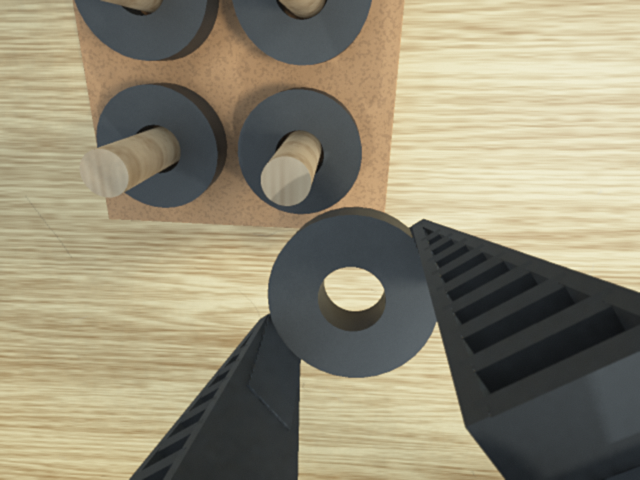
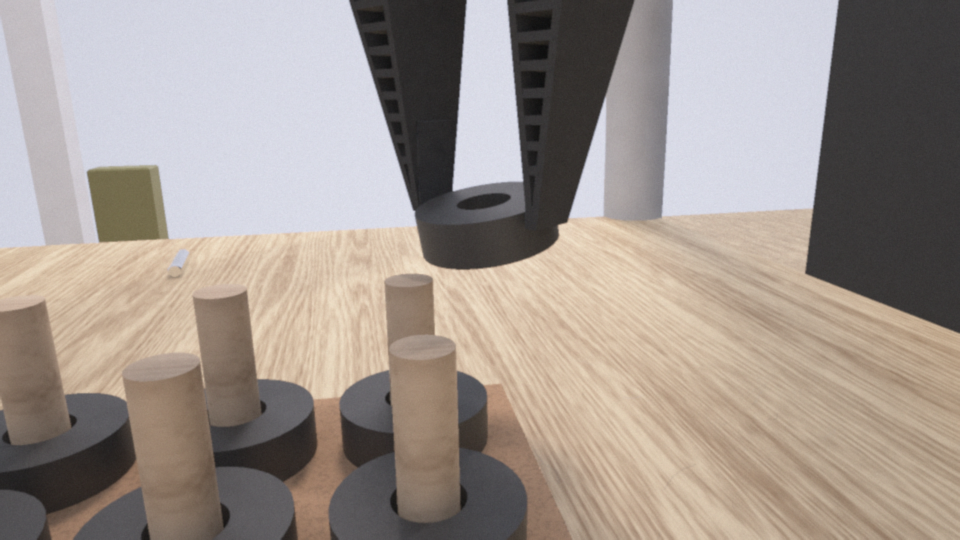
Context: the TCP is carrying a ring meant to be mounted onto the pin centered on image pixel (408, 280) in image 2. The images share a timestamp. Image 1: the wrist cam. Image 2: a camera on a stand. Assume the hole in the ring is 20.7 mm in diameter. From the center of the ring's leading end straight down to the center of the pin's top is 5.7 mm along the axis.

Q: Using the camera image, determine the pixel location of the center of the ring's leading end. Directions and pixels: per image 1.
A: (354, 282)

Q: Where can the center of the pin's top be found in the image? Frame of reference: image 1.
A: (285, 181)

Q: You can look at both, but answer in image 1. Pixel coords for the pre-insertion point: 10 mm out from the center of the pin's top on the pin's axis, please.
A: (281, 190)

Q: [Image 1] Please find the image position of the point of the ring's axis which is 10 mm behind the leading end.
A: (352, 292)

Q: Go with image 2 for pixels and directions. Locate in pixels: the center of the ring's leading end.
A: (490, 243)

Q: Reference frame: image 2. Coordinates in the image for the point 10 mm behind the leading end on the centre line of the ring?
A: (486, 218)

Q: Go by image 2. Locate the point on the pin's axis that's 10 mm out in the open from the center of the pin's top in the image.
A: (407, 251)

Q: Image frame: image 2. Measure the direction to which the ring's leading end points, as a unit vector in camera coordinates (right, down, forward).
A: [0.16, 0.92, 0.36]

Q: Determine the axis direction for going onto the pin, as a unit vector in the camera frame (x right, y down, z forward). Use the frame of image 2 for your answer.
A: [0.01, 0.96, 0.26]

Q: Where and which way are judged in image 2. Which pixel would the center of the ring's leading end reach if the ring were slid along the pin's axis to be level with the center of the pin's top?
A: (490, 257)

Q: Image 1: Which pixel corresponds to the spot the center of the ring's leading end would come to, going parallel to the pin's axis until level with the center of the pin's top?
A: (354, 274)

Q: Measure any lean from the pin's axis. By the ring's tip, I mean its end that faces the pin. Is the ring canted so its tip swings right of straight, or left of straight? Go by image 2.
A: Right

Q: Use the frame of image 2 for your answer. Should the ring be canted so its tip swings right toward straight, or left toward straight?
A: Left

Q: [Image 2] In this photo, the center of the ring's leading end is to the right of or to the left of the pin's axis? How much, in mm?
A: 29.8 mm right

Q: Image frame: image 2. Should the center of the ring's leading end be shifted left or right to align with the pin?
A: Left

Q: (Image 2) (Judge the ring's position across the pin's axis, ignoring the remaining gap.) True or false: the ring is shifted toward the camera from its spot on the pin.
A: False

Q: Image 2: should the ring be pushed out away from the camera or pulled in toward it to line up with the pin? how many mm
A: pulled in toward the camera, 27.9 mm

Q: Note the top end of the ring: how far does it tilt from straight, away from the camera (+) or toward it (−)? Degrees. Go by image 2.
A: -6°

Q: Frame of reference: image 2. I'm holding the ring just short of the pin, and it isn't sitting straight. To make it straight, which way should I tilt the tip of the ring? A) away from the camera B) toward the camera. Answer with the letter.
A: B

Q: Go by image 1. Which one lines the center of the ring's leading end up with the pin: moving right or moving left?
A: Left
